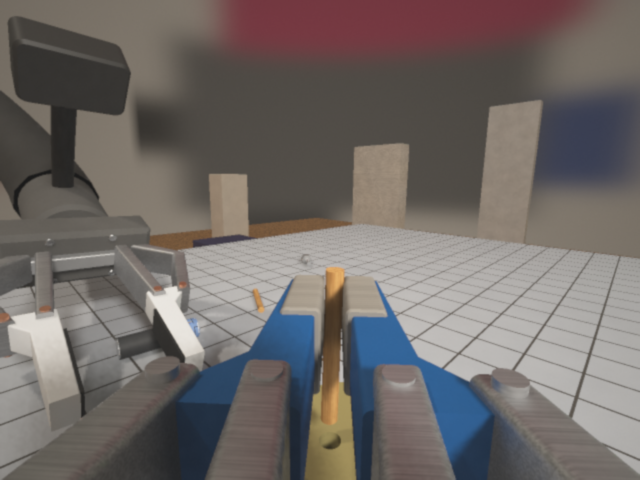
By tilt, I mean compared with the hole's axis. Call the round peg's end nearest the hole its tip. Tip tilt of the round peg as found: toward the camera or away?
As found, the tip is tilted 2° away from the camera.
